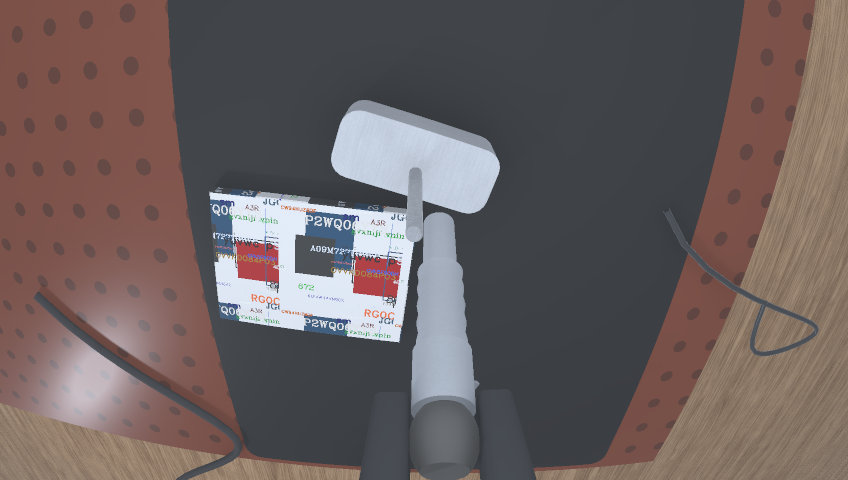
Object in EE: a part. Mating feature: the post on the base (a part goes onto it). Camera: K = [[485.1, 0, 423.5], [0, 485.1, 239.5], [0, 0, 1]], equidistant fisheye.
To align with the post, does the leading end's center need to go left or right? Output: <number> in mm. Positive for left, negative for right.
8.5
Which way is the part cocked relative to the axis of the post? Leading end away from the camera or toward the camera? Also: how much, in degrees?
toward, 12 deg
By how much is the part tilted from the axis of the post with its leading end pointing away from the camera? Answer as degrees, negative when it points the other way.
-12
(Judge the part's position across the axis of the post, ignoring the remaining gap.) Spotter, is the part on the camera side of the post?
Yes
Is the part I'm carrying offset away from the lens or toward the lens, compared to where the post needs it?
It's offset toward the lens.
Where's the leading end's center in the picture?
(438,223)
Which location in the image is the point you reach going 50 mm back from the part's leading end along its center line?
(441,342)
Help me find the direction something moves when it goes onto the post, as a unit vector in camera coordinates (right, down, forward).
[-0.01, -0.47, 0.88]
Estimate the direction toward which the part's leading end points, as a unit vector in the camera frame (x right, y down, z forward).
[0.01, -0.65, 0.76]
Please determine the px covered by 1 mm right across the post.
2.9
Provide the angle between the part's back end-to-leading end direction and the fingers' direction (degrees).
12 deg
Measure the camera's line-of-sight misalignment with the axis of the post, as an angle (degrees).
27 deg
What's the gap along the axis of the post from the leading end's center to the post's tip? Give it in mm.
1.7 mm
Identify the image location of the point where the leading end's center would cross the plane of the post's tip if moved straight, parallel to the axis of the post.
(438,221)
